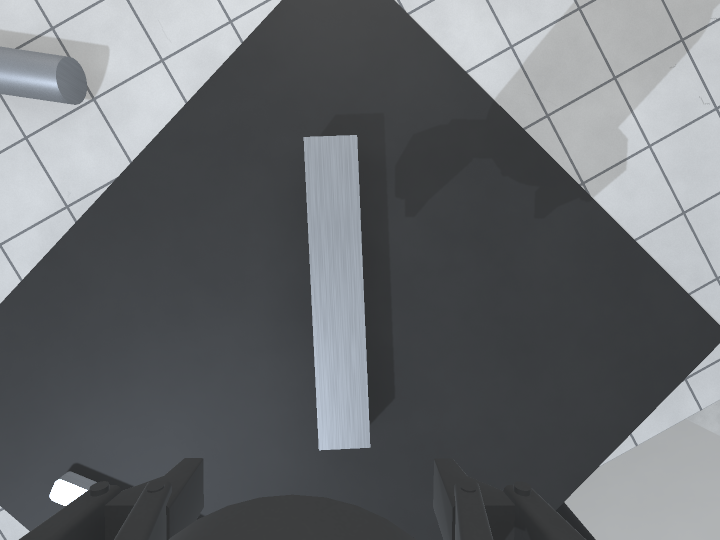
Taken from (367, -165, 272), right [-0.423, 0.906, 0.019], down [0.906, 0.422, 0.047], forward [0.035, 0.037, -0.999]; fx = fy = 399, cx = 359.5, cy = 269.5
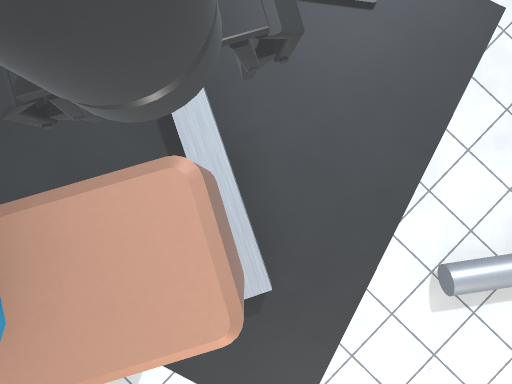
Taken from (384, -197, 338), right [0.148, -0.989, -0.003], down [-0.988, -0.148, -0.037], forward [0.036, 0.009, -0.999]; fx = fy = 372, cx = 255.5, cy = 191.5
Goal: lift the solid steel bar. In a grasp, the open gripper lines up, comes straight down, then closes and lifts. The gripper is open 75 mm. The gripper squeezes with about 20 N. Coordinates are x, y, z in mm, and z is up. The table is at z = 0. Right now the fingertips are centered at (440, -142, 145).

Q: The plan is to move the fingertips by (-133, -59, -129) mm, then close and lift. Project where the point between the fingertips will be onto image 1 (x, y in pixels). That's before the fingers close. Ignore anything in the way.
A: (338, 141)

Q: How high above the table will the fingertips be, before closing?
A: 15 mm

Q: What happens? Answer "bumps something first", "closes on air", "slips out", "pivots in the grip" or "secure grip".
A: pivots in the grip
